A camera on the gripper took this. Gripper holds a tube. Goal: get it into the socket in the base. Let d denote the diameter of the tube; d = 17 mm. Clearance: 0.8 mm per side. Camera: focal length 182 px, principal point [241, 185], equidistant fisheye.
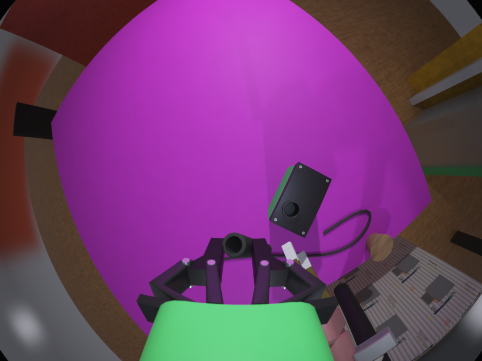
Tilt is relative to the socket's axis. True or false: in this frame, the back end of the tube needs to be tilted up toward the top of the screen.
False
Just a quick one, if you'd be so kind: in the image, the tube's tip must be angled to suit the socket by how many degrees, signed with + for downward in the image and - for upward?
-17°
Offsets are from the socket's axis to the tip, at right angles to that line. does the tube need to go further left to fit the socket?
no
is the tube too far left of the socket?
yes
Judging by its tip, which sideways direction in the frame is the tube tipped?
Right
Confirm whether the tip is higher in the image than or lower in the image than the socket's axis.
Lower
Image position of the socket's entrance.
[292, 209]
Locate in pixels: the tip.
[265, 249]
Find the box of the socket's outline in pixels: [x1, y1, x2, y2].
[285, 202, 298, 216]
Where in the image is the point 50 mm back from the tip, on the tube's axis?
[256, 248]
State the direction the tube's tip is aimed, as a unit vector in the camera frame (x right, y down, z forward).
[0.30, 0.36, 0.88]
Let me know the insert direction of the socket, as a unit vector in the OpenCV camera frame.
[0.09, 0.07, 0.99]
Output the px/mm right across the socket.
0.8
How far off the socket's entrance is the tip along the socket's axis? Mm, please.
Unclear from nearly end-on: roughly 0 to 17 mm. A side view would settle it.
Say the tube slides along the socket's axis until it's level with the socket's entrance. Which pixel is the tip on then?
[265, 249]
